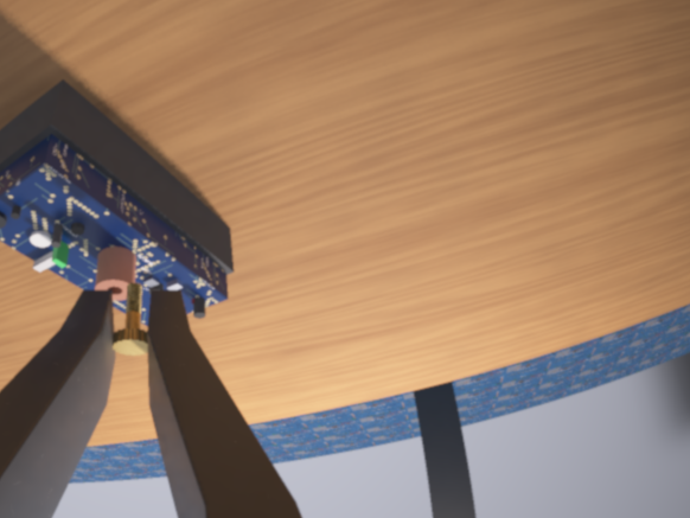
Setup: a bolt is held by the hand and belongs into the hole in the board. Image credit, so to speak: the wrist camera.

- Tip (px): (134, 286)
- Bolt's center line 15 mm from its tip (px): (132, 327)
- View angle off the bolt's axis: 59°
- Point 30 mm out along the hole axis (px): (109, 372)
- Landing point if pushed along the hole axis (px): (134, 278)
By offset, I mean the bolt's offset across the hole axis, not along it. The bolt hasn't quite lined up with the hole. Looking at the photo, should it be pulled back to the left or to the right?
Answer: It should be pulled back to the left.
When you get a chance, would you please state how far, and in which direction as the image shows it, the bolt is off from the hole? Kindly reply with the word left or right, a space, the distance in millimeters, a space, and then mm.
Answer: right 6.4 mm
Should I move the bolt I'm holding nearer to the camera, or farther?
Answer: I should move it farther.
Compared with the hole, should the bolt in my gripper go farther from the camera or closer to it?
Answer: It should go farther from the camera.
